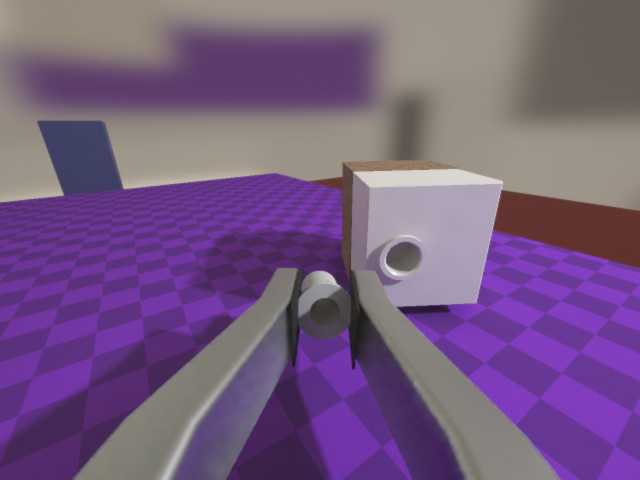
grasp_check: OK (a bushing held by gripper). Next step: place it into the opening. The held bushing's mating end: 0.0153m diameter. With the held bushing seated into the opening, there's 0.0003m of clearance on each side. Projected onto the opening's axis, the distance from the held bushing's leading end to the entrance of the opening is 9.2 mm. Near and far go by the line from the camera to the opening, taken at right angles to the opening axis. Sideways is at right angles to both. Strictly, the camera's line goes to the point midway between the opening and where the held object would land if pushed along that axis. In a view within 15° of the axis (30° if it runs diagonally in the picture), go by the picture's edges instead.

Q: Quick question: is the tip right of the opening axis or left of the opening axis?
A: left
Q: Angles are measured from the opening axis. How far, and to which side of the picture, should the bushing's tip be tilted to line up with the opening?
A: 6° to the right
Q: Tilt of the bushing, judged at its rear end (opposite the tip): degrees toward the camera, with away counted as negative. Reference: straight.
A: 10°
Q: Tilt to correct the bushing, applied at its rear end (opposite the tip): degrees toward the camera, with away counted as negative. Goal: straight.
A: -10°
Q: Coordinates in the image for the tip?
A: [319, 287]
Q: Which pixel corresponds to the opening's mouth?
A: [403, 259]
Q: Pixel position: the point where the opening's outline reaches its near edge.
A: [398, 244]
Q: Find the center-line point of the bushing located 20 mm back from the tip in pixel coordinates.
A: [323, 306]
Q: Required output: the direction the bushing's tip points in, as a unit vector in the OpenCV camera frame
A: [-0.08, -0.18, 0.98]
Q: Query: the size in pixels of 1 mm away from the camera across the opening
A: 1.9
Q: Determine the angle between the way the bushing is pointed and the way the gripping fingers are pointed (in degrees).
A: 13 deg
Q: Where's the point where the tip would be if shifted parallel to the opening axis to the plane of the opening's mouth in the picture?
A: [318, 277]
